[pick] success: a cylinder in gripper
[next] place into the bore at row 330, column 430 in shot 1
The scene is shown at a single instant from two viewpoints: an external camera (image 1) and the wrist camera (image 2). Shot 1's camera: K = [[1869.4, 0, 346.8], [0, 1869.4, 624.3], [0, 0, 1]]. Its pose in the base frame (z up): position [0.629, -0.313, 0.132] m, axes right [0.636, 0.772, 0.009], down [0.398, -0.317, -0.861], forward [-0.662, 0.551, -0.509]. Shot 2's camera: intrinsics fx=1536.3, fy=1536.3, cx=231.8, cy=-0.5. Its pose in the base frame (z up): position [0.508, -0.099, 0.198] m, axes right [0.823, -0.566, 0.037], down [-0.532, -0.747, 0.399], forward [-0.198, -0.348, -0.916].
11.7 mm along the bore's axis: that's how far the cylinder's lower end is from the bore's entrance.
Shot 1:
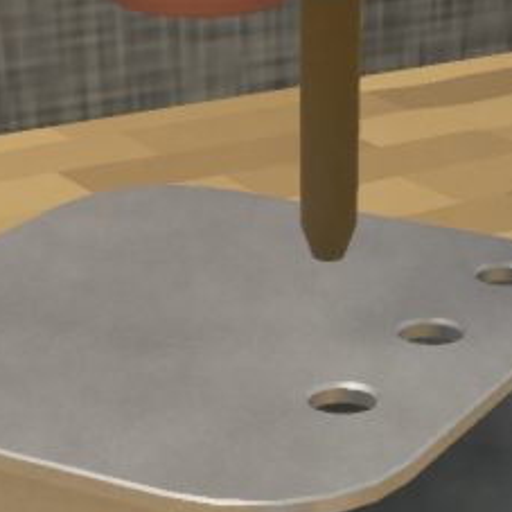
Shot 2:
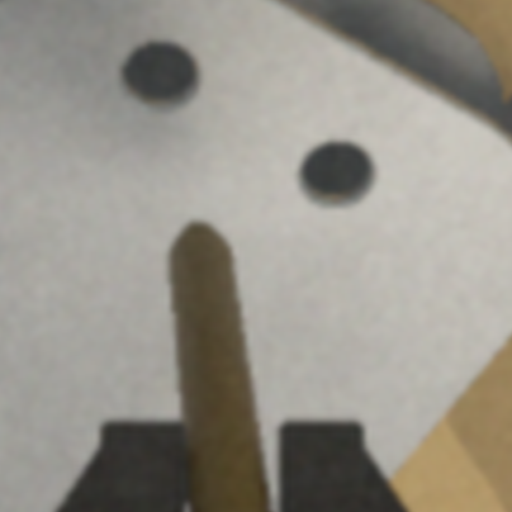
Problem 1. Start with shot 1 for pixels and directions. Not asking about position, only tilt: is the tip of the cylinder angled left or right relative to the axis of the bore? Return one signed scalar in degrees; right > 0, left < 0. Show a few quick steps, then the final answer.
Tip at (328, 255)
20 mm back along its center line: (330, 92)
If it were straight, that would be at (328, 90)
The difference has a component of 1.5 px right
At about 8.58 px/mm, that's 1.5 / 8.58 = 0.2 mm
Its tail end leans asin(0.2 / 20) = 1° that way, so its tip points left
Final answer: -1
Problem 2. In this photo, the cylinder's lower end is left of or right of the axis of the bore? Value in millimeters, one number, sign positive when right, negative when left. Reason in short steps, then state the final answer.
Tip at (328, 255), bore at (430, 330)
Gap along the axis ≈ 11.7 mm
Pushed straight in, it lands at (327, 345)
Its miss has a component of 102.7 px left
Scale that way ≈ 7.9 px/mm
Offset = 102.7 / 7.9 = 13.0 mm
Final answer: -13.0
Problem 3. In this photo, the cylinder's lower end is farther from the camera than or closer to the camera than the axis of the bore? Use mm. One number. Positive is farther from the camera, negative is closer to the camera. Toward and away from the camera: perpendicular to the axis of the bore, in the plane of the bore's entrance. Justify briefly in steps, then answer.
Shot 1: tip at (328, 255), bore at (430, 330)
Shot 2: tip at (197, 235), bore at (159, 77)
Let g be the gap along the axis, d the offset away from shot 1's camera, and s the offset to the right in shot 1
s ≈ -13.0 mm
In shot 1 it looks 8.8 mm out along the axis: 0.93 g + 0.37 d + 0.01 s = 8.8
In shot 2 it looks 4.3 mm across the axis (right is positive): -1.0 d + 0.08 s = 4.3
Solving: g = 11.7 mm, d = -5.3 mm
Final answer: -5.3
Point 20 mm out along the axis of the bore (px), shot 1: (435, 177)
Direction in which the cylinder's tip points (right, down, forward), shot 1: [-0.02, 0.84, 0.55]
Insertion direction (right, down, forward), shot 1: [-0.01, 0.86, 0.51]
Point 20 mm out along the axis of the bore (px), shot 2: (158, 166)
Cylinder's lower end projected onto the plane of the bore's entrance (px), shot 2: (195, 181)
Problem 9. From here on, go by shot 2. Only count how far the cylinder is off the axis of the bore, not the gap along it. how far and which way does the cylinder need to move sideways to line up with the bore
4.0 mm left
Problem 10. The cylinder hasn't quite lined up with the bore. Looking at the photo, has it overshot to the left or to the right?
It has overshot to the right.
